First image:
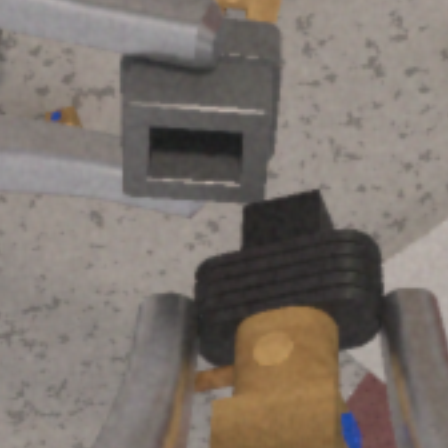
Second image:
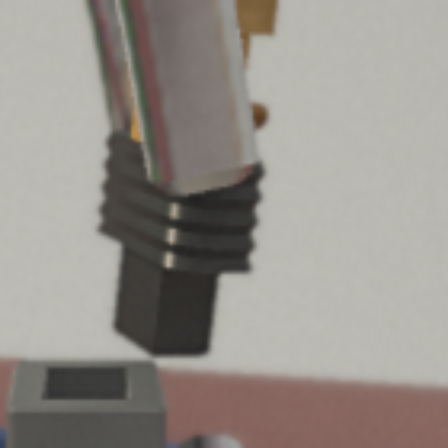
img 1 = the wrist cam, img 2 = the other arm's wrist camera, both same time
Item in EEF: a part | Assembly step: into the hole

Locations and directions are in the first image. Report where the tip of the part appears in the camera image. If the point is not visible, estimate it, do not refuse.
[288, 213]
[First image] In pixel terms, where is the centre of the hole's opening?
[195, 156]
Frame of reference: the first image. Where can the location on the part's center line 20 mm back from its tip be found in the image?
[287, 312]
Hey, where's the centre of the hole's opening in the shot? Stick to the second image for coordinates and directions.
[86, 381]
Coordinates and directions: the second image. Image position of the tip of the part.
[159, 344]
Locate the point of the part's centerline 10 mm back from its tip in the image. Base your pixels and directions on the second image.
[169, 263]
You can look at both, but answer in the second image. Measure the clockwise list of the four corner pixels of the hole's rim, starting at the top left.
[47, 366], [125, 366], [129, 398], [43, 398]
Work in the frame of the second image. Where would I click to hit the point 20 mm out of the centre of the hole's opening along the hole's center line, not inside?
[86, 201]
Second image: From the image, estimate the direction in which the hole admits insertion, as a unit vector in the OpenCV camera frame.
[0.00, 0.97, 0.25]
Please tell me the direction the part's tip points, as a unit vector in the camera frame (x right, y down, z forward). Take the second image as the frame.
[-0.10, 0.96, 0.26]
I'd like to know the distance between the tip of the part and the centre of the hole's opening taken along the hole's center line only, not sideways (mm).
0.7
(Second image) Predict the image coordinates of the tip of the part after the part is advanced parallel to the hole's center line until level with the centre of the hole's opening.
[159, 350]
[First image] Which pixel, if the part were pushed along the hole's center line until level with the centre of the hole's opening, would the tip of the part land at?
[288, 210]
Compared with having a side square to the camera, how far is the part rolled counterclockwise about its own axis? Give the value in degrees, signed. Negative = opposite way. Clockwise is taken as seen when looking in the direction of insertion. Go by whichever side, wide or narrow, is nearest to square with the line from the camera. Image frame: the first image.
+18
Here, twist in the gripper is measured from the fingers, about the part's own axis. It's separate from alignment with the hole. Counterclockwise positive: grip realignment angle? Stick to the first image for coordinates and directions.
-17°
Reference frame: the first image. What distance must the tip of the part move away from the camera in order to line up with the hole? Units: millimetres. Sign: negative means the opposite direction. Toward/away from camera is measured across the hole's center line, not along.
-9.3
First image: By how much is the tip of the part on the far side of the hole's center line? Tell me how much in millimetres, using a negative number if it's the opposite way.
+9.3
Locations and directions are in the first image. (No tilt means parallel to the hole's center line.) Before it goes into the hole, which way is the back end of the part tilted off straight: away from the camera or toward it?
The back end is tilted 6° away from the camera.
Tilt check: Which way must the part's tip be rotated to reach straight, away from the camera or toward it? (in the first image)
The tip must be rotated 6° away from the camera.
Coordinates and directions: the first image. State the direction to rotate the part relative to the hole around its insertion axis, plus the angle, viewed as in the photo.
clockwise, 22°
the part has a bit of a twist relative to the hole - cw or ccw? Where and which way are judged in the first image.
ccw
